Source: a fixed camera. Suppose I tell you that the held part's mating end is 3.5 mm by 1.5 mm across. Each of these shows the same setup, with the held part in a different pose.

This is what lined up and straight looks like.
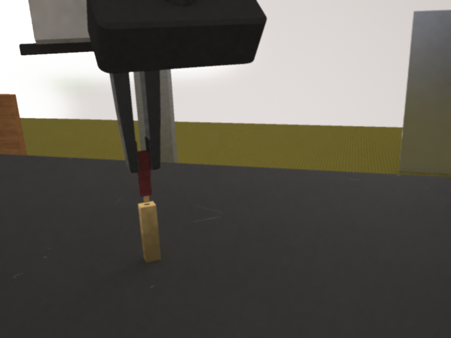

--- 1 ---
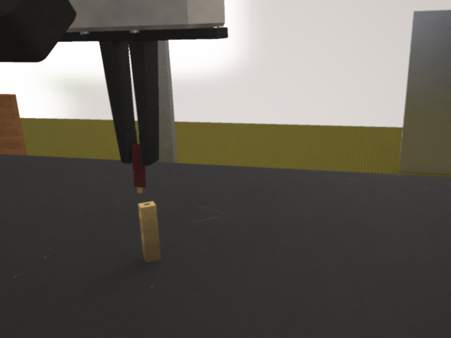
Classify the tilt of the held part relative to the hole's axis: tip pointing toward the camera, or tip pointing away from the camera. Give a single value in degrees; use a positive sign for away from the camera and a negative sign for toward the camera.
13
